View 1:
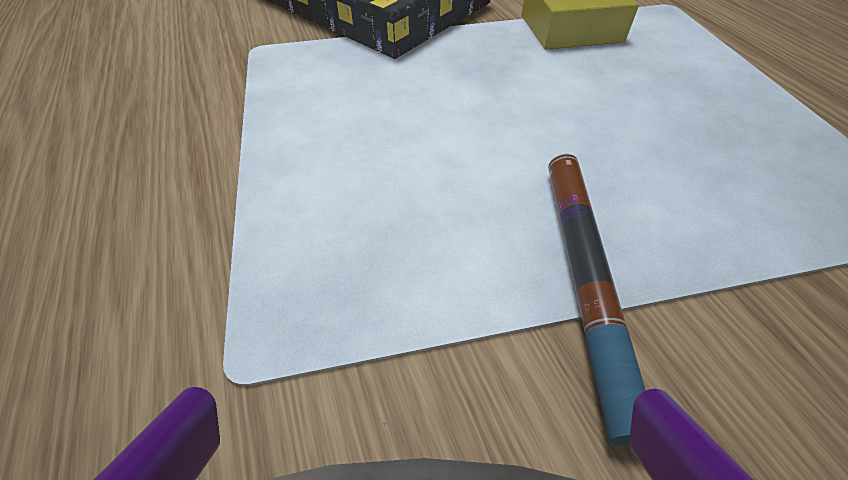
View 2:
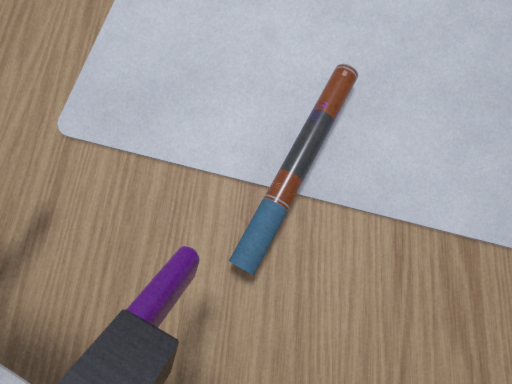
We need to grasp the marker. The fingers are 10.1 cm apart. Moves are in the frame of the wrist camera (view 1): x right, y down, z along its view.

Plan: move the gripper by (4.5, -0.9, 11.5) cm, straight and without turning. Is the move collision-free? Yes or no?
No

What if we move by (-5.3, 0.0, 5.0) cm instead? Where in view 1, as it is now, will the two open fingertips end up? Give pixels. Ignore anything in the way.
(143, 360) and (418, 361)
